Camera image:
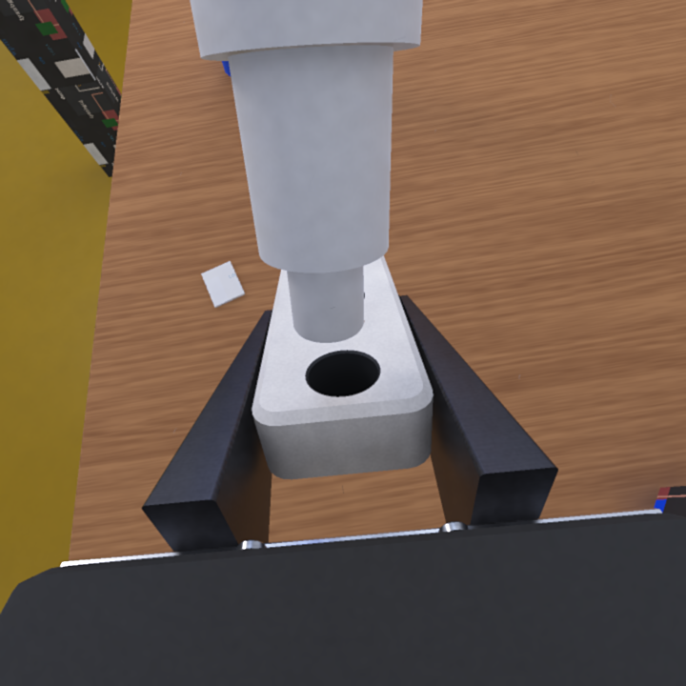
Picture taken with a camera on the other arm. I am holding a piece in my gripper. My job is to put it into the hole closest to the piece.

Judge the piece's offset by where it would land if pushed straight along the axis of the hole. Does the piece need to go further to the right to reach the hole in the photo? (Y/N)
Y

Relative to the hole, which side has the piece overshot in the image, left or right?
Left

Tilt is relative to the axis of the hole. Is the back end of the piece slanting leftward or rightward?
It slants rightward.

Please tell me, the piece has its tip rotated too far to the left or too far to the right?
Too far to the left.

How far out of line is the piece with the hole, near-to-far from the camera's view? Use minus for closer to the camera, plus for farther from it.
-3 mm
